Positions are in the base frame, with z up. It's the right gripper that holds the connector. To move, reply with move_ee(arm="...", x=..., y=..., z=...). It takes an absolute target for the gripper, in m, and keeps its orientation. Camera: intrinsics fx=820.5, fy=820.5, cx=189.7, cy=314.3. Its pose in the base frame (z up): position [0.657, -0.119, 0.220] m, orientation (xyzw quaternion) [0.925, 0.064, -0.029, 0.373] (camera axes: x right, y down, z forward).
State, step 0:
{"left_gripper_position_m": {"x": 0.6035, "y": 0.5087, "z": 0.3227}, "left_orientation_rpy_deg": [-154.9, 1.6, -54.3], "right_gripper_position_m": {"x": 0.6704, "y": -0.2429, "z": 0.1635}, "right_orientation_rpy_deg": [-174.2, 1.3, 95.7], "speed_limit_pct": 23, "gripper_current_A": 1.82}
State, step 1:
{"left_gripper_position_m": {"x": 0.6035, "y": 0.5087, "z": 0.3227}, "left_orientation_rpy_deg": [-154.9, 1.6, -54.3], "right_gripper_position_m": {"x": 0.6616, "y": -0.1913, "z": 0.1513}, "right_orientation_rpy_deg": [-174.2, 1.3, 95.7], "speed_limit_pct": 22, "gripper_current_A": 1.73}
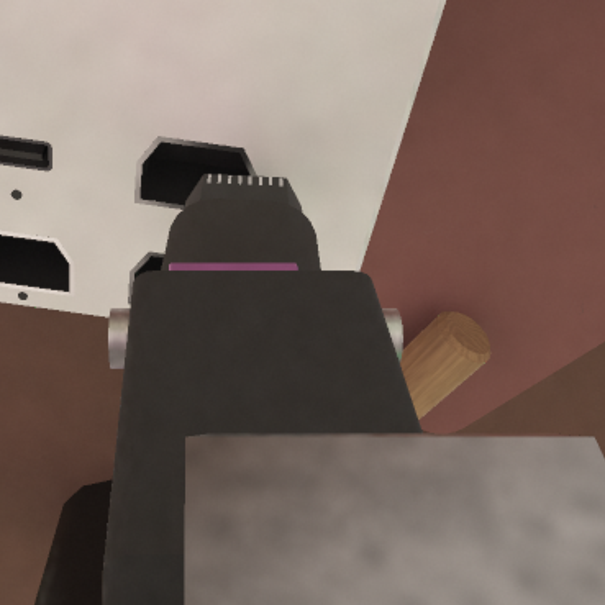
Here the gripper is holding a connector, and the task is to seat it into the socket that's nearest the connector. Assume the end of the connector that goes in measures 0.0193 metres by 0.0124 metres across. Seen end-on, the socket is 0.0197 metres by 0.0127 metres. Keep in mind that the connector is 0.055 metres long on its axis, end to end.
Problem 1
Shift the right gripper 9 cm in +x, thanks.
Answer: move_ee(arm="right", x=0.7516, y=-0.1913, z=0.1513)
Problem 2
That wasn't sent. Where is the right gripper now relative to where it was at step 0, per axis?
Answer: {"x": -0.0088, "y": 0.0516, "z": -0.0122}
